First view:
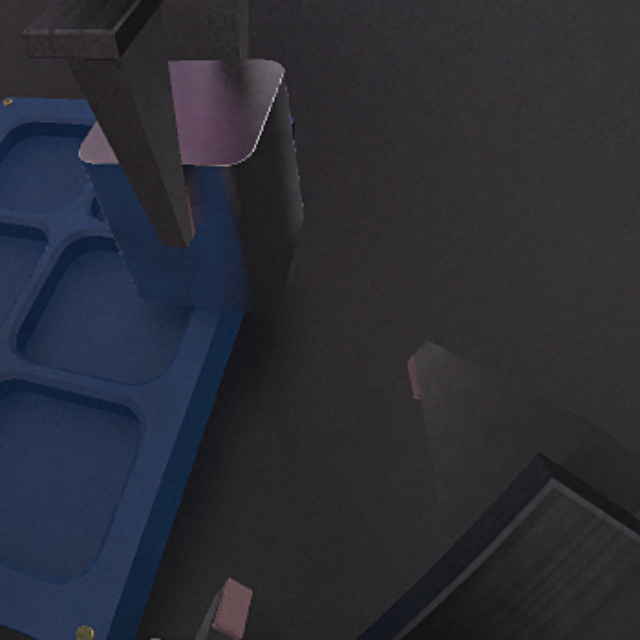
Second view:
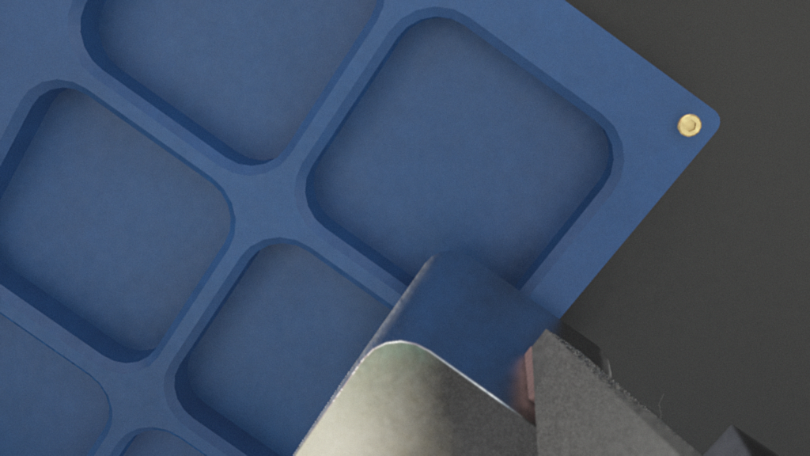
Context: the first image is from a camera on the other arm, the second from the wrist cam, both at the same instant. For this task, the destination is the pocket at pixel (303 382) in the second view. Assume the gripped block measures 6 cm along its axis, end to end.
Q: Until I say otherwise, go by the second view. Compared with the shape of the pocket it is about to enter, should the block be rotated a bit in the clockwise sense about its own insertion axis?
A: Yes
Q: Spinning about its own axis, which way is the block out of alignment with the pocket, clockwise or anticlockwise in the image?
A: It's out anticlockwise.
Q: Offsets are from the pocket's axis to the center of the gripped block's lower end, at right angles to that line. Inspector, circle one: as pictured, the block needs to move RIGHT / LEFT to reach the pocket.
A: Left
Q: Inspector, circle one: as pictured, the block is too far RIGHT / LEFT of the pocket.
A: Right
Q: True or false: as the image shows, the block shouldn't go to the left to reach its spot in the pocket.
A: False
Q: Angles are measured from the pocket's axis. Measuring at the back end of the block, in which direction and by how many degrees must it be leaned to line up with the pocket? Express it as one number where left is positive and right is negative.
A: -4°
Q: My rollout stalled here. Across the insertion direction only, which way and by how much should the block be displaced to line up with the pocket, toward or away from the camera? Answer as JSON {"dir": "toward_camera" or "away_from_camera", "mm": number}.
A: {"dir": "away_from_camera", "mm": 17}
